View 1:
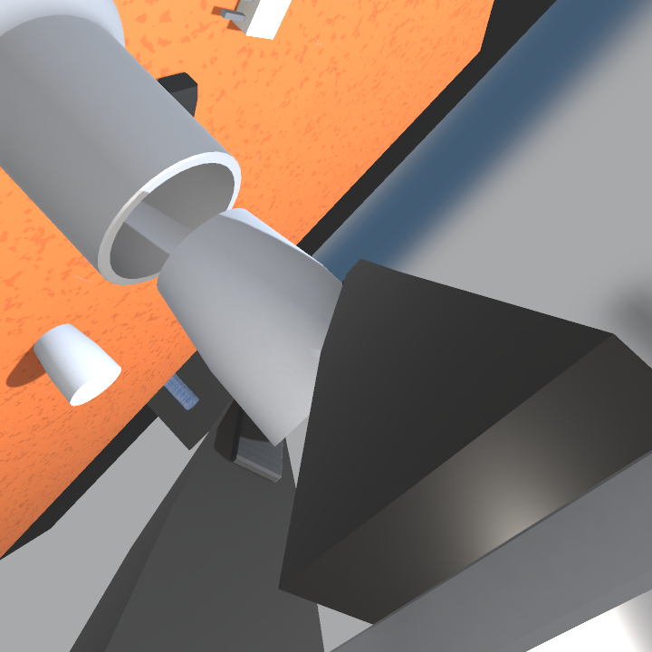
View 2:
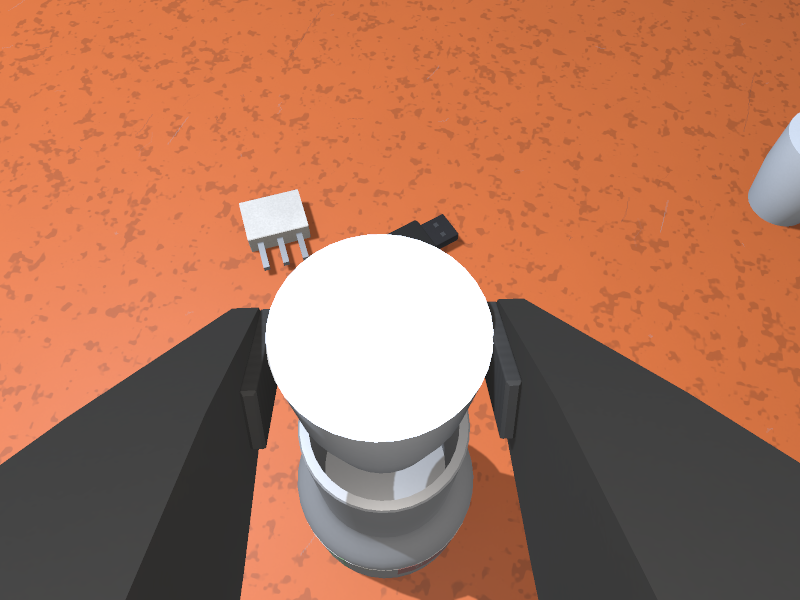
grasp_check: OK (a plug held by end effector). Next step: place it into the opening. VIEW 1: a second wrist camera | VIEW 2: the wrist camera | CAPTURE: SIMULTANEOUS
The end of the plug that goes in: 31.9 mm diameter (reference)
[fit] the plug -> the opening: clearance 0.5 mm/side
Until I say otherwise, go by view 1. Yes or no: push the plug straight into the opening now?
Yes. It's lined up and straight, so guide it straight in.
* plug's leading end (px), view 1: (205, 253)
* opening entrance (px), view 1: (176, 224)
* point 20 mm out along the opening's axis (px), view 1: (239, 289)
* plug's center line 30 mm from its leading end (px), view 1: (303, 354)
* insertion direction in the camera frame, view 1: [-0.70, -0.71, 0.09]
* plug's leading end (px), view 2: (382, 410)
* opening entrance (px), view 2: (384, 422)
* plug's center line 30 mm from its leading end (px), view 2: (380, 354)
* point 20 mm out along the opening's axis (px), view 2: (383, 392)
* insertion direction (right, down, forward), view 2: [-0.01, 0.46, 0.89]
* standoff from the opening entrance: 9 mm
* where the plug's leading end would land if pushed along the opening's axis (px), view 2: (383, 423)
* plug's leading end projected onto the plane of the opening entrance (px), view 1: (177, 223)

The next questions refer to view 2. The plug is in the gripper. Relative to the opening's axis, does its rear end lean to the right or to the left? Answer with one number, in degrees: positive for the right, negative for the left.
0
